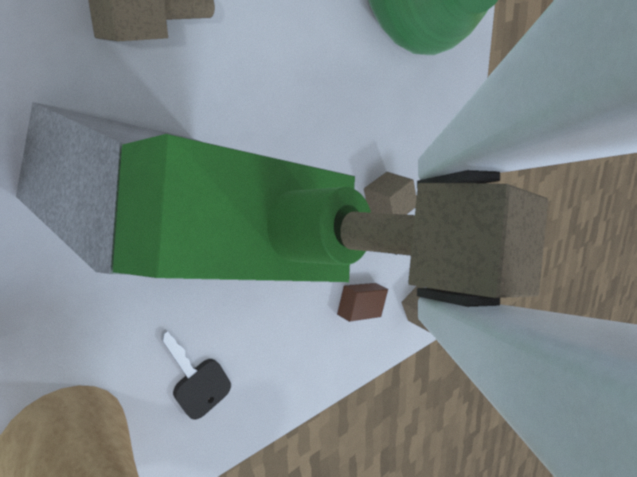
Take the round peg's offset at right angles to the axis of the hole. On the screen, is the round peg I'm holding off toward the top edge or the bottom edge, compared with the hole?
bottom

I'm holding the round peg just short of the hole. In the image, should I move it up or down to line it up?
up

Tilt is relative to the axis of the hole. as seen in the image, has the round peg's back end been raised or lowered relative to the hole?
it's been lowered.

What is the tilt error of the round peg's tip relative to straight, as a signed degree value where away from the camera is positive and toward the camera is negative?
-4.0°

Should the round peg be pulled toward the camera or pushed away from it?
pushed
